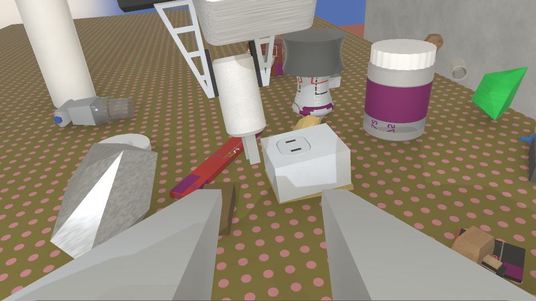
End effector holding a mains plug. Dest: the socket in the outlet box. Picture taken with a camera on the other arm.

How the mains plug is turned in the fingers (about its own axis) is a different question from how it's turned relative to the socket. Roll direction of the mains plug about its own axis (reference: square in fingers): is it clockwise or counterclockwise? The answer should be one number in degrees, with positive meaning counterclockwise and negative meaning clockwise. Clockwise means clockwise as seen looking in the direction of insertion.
0
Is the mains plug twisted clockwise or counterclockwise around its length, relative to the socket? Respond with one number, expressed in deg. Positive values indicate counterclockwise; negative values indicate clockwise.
4
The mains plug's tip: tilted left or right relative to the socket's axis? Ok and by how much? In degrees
Right, 2 deg
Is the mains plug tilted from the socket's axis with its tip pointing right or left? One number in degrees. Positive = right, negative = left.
2
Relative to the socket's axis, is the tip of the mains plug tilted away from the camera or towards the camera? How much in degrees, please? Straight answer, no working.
Towards, 14 deg
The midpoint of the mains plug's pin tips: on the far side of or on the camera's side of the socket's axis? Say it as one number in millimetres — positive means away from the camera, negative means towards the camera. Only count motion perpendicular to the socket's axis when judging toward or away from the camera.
-21.6
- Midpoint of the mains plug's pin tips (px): [253, 160]
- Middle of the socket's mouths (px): [293, 145]
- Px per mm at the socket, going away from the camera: 0.7
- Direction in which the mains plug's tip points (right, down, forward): [0.19, 0.94, 0.28]
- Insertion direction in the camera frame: [0.14, 0.85, 0.51]
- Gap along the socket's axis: 6.0 mm
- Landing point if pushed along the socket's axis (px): [254, 168]
